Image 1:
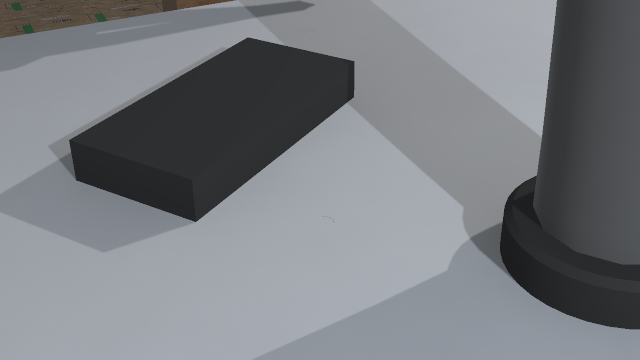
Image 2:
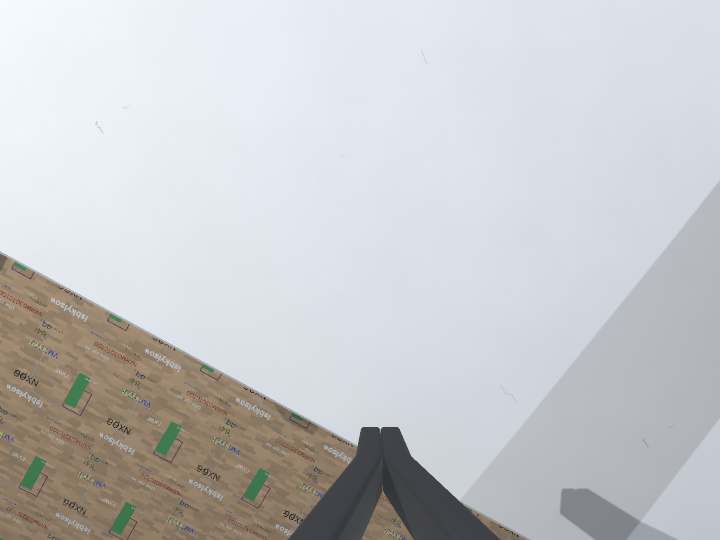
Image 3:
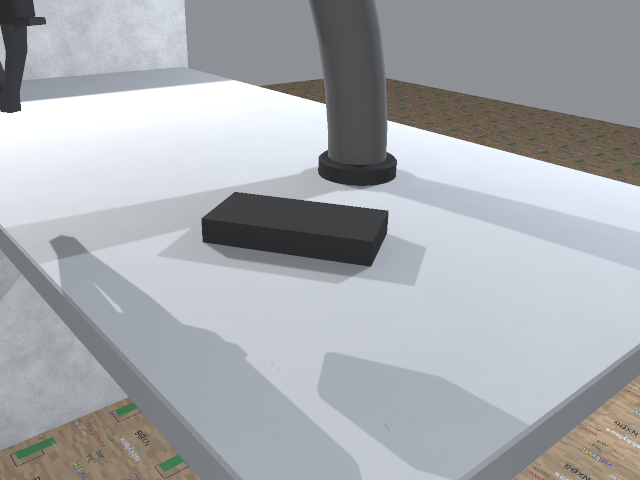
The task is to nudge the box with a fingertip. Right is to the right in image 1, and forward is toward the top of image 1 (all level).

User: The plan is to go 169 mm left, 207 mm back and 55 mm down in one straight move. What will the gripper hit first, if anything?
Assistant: Nothing
